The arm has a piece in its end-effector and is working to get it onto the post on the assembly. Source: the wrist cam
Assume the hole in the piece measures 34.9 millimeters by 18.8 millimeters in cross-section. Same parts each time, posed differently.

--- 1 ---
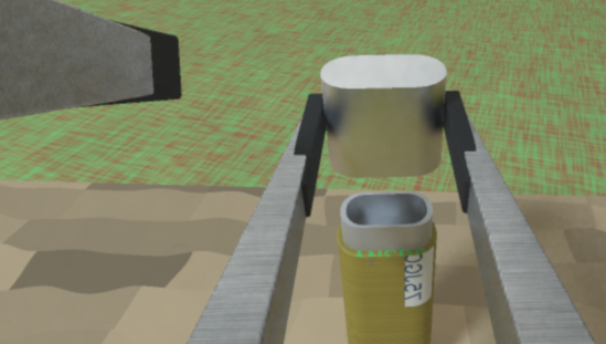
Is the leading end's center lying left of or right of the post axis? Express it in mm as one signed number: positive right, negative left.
0.0
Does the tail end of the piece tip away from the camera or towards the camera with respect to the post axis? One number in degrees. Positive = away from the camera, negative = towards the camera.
0
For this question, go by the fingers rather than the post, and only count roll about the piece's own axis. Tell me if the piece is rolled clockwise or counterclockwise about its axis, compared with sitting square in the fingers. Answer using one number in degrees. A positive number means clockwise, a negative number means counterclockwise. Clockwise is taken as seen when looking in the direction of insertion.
0
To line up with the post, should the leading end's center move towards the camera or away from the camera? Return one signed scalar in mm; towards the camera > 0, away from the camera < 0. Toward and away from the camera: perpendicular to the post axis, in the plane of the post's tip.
0.0
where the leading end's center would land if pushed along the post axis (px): (386, 208)

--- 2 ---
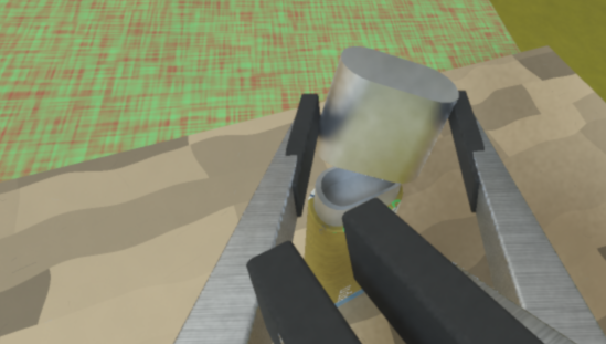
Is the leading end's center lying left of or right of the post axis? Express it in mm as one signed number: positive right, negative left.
0.3
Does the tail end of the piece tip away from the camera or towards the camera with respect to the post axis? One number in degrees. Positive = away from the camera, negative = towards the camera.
17
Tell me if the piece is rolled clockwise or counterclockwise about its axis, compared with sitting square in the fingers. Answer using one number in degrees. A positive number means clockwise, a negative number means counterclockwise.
0
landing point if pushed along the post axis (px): (361, 178)

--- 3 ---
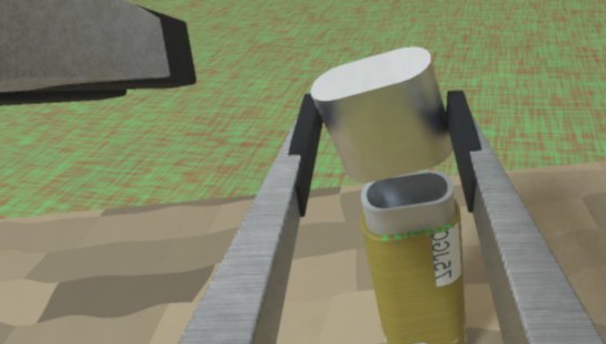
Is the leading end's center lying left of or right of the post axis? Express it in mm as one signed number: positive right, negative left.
-1.0
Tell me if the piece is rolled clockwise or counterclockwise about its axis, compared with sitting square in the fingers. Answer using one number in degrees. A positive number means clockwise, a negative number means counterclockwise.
0
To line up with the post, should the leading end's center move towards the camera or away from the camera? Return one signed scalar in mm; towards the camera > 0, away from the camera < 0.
-2.4
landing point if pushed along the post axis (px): (404, 194)

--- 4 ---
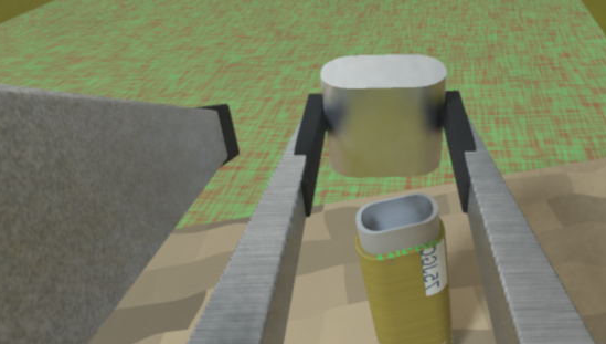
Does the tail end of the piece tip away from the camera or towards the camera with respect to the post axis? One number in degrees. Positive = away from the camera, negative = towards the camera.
0
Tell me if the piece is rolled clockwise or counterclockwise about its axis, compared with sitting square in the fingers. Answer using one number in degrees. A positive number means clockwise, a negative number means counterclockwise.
0
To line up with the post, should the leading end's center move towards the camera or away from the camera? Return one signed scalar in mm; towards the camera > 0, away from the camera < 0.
-11.8
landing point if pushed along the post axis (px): (397, 235)

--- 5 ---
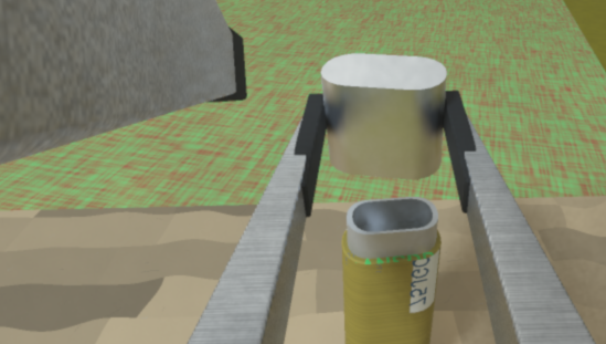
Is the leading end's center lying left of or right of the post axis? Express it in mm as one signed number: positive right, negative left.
-3.2
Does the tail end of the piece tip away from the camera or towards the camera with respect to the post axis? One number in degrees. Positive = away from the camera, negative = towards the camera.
-2
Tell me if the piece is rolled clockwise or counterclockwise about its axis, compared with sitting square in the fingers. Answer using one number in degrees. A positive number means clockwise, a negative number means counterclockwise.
10
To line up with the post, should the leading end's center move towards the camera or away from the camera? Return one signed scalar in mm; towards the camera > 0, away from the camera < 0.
-0.5
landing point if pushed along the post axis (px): (383, 215)

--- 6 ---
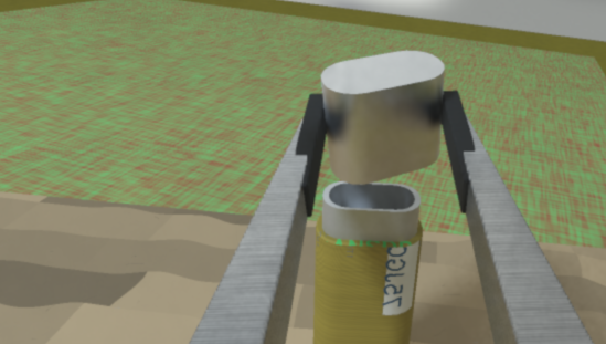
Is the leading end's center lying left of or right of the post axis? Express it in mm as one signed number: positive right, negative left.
3.5
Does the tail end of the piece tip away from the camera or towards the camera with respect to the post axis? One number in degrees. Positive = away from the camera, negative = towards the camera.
-11
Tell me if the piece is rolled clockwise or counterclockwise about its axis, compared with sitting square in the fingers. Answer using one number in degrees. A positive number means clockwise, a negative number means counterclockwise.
-21
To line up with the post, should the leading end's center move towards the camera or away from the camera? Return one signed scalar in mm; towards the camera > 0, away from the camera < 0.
1.8
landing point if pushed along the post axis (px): (382, 193)

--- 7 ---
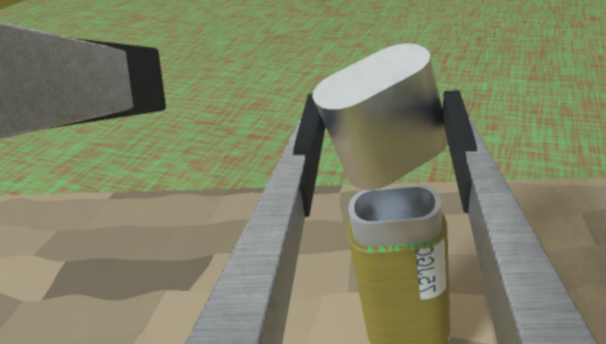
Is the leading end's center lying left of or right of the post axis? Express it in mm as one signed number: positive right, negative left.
3.1
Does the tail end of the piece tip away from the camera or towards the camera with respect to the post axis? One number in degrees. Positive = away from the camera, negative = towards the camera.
-2
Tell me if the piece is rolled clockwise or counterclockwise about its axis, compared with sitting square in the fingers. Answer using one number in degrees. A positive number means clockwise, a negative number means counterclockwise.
-28
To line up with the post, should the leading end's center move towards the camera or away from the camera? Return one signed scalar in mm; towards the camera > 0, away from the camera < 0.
0.6
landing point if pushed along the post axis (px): (402, 201)

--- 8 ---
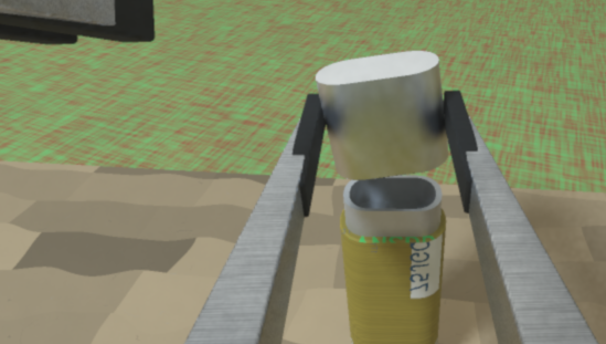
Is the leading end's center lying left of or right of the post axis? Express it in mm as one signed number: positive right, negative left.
-0.1
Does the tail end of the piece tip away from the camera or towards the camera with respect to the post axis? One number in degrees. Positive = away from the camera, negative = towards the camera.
7
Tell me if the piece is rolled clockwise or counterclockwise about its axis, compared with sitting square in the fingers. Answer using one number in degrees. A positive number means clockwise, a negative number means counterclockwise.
0
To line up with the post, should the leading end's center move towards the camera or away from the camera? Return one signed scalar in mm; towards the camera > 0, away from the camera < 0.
2.5
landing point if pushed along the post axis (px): (392, 187)
